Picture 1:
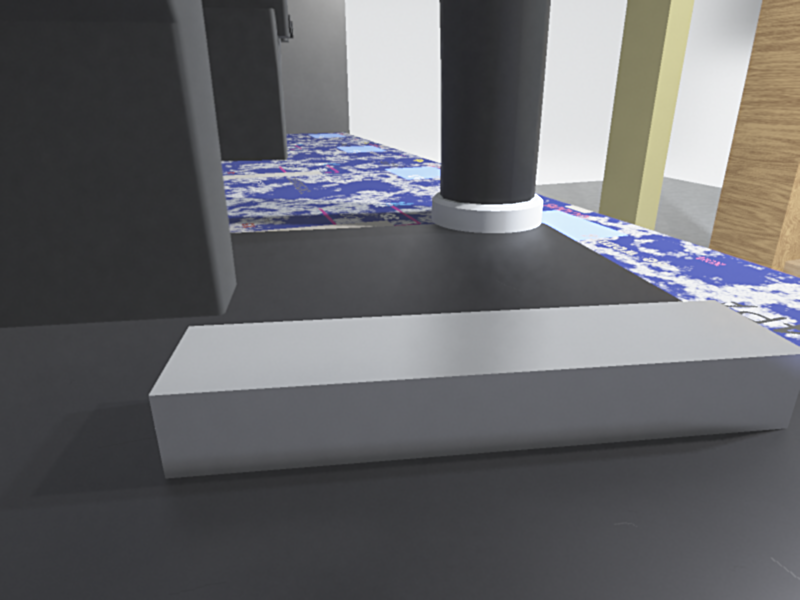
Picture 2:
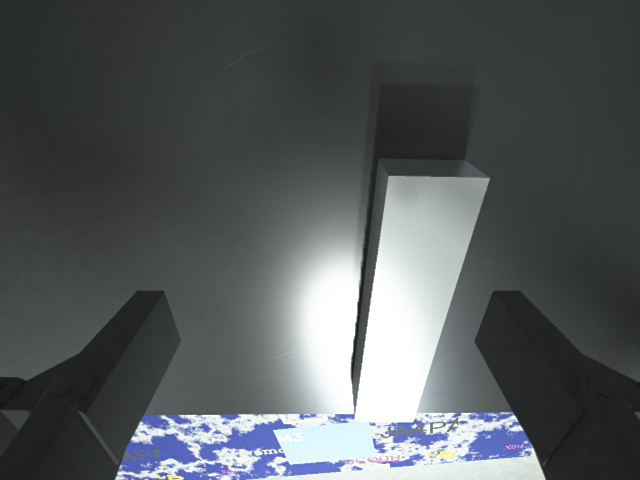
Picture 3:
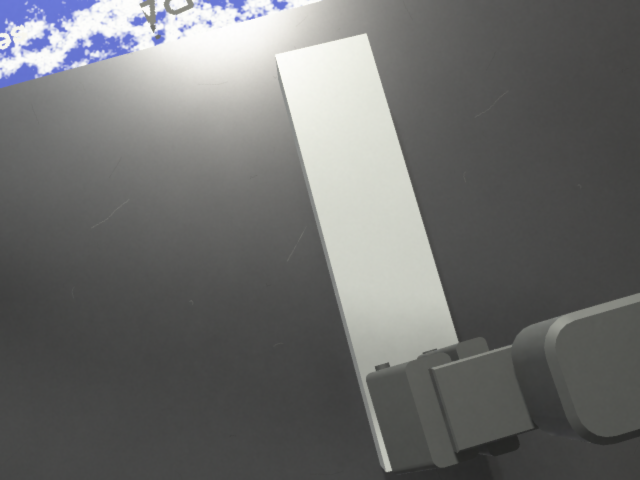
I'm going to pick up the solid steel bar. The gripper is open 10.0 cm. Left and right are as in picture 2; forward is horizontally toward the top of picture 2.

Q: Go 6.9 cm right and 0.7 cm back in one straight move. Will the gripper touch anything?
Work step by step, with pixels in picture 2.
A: Path of the gripper's tip: [327, 317] to [532, 334]
Height above the table: 8.5 cm to 8.5 cm
Nothing is in the way.
Answer: No
